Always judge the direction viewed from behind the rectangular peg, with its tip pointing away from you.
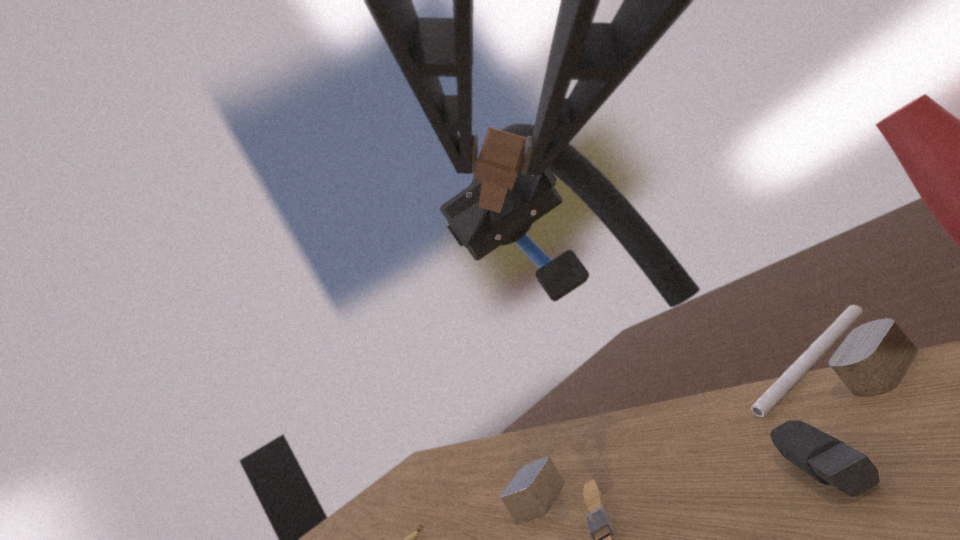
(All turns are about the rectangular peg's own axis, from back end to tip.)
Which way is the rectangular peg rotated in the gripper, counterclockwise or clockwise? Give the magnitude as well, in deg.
clockwise, 16 deg
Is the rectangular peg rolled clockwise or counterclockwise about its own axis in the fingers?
clockwise
